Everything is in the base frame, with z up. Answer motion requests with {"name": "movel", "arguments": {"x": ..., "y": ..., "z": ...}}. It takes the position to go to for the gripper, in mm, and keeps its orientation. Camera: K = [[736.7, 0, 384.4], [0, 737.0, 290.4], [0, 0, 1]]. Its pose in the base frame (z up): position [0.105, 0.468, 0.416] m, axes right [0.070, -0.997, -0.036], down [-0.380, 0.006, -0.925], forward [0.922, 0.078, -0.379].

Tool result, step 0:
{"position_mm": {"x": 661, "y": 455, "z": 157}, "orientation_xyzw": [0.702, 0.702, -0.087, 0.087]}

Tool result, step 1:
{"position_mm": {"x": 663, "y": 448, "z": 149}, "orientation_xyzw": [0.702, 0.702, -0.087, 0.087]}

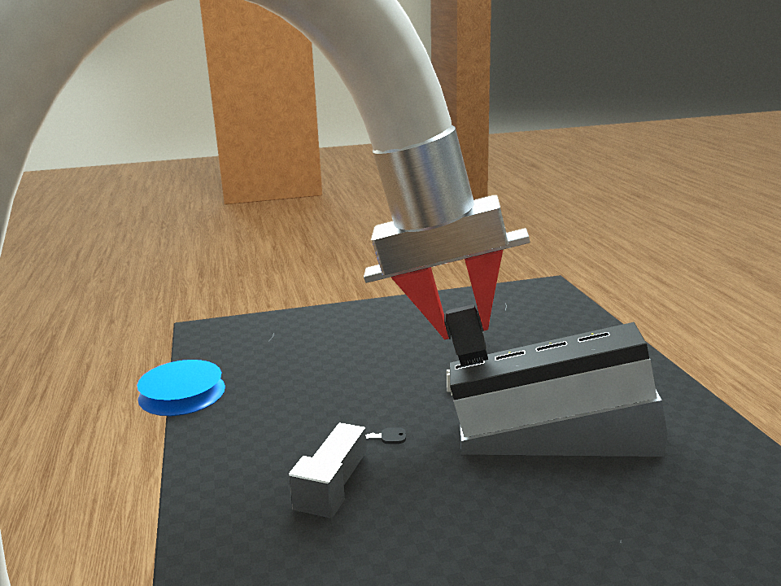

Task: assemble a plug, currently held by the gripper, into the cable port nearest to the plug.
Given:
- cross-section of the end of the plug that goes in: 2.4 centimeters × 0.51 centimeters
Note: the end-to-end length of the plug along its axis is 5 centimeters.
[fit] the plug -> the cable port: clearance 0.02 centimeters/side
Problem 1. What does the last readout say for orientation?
[0.702, 0.702, -0.087, 0.087]
